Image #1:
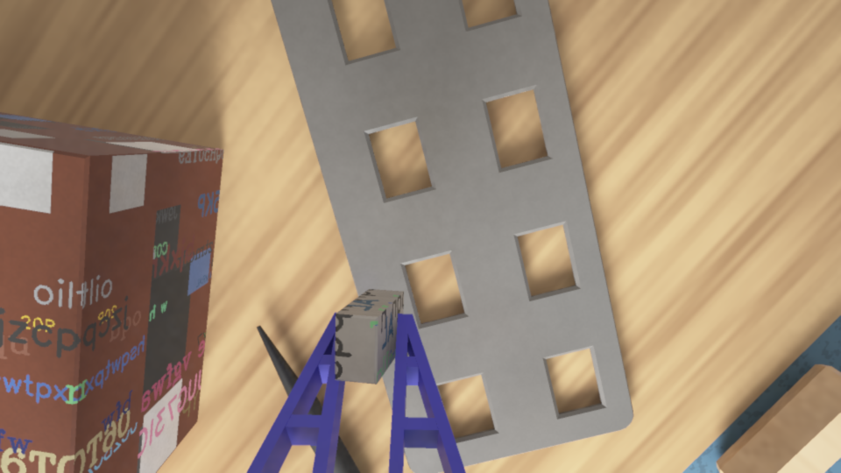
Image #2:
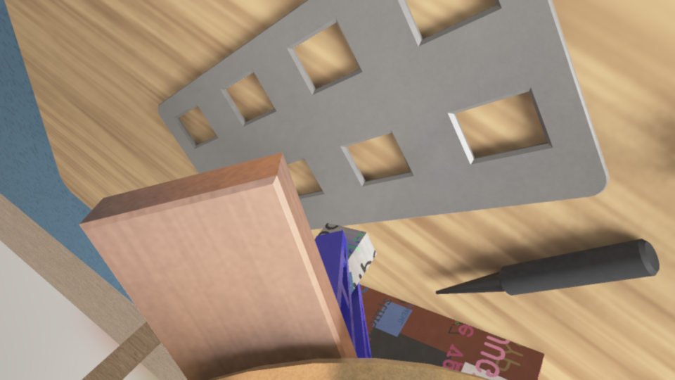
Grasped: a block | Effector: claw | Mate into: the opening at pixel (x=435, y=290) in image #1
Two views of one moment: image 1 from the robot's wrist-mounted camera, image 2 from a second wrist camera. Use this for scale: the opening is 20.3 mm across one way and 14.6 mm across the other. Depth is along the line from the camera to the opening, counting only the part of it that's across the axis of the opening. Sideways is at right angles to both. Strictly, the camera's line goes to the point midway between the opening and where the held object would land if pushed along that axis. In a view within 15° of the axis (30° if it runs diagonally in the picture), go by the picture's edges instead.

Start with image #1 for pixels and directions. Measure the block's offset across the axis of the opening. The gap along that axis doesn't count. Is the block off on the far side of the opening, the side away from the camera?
Yes
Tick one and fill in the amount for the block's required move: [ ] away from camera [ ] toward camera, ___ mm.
Toward camera, 1.8 mm
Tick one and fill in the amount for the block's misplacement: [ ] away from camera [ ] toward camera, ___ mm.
Away from camera, 1.8 mm
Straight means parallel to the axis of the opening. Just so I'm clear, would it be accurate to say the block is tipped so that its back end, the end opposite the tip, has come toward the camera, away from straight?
Yes
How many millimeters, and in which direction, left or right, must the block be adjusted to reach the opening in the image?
13.8 mm, right
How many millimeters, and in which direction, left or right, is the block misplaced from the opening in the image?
13.8 mm, left
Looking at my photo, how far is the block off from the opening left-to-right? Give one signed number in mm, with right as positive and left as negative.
-13.8 mm
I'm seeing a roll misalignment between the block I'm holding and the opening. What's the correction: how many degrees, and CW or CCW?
16° CCW
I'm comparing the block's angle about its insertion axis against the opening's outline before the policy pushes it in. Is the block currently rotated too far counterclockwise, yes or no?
No.
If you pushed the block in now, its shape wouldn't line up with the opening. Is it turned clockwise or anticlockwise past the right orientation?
It's turned clockwise past it.
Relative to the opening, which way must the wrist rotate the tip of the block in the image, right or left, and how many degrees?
Left, 11 degrees
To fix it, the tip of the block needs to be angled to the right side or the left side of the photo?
It needs to be angled to the left side.
